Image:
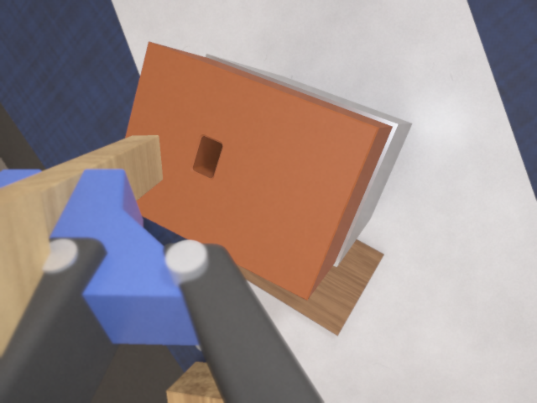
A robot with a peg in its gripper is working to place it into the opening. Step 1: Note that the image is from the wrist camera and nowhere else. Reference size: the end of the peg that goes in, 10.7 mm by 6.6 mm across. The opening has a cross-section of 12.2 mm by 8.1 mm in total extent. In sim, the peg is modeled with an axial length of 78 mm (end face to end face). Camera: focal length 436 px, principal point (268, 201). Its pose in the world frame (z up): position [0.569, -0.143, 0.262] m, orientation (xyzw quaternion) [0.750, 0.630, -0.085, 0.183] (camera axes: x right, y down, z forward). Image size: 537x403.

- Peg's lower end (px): (147, 158)
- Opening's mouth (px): (206, 157)
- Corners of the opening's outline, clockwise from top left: (201, 135), (222, 144), (211, 179), (191, 170)
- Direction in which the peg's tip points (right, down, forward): [0.07, -0.29, 0.95]
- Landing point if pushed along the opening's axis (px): (222, 148)
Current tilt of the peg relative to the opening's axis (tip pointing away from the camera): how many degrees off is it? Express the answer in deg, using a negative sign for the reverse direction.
16
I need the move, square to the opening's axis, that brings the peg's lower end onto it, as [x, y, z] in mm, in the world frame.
[1.6, -6.4, 0.0]
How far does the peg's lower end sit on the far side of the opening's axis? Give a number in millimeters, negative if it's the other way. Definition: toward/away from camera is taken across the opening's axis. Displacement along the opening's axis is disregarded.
-6.3
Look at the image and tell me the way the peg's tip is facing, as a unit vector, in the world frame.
[-0.17, -0.26, -0.95]
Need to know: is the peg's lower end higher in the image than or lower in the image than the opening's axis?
Higher
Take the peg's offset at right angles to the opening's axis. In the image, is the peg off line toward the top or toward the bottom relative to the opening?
Toward the top
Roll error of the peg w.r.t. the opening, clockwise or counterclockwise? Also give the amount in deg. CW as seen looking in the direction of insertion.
20° counterclockwise
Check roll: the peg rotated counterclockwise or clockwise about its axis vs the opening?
Counterclockwise
